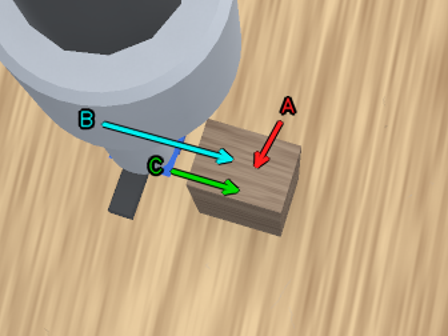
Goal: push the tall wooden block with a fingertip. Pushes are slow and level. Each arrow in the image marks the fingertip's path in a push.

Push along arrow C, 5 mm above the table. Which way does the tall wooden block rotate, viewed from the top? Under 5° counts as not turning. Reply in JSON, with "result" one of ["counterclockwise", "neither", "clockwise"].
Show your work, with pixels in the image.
The push goes from [172, 171] to [236, 190].
In the image, it goes mostly right.
The center of mass is at [246, 181]. Projected to the push's height, it's at [248, 193].
The push's line passes through the center of mass.
Pushing right, through the center of mass, slides it with almost no turn.
Answer: {"result": "neither"}
